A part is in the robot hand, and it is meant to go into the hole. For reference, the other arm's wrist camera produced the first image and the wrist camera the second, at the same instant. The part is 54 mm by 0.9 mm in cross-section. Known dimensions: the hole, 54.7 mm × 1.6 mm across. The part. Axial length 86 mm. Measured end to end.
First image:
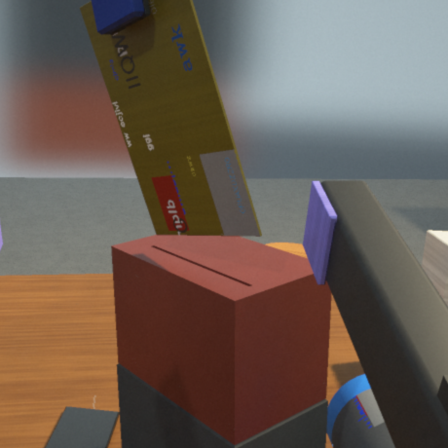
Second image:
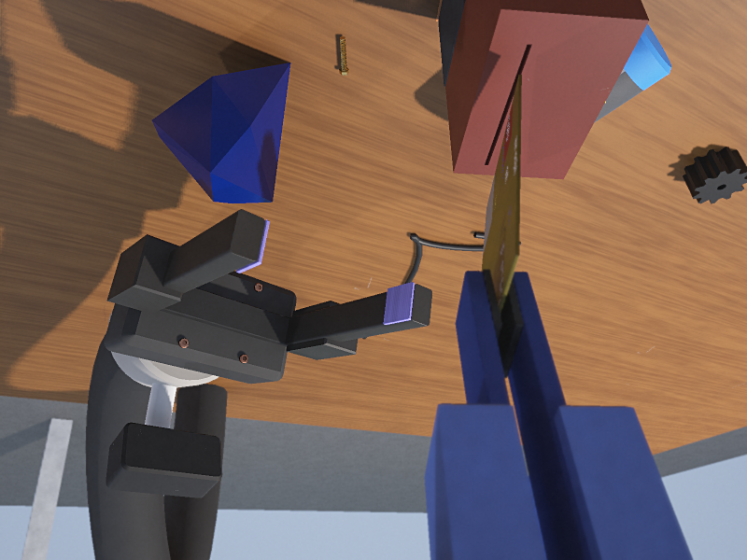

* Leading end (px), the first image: [204, 235]
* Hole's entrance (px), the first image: [196, 264]
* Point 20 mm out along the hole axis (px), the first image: [195, 209]
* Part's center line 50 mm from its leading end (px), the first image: [158, 94]
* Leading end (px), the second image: [502, 147]
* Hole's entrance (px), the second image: [505, 111]
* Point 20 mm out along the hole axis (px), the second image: [512, 152]
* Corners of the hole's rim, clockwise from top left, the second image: [526, 46], [531, 46], [488, 164], [484, 163]
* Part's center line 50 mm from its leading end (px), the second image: [497, 239]
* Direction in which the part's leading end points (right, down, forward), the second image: [0.19, -0.70, 0.68]
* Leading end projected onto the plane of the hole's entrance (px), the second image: [498, 123]
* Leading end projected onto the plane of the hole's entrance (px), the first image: [204, 268]

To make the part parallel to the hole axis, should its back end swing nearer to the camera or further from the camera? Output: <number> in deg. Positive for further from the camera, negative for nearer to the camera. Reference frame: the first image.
-1.8

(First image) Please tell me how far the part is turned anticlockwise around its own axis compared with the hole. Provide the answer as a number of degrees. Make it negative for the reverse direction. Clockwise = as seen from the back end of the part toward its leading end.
+3.0

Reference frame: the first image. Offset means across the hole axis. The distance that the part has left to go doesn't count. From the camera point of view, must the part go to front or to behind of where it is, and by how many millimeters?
To behind, 5 mm

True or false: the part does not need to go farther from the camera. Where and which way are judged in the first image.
False

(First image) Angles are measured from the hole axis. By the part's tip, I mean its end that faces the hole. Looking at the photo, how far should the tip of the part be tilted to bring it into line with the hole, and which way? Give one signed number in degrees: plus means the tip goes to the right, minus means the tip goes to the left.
-16.3°

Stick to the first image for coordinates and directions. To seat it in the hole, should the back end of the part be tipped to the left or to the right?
right
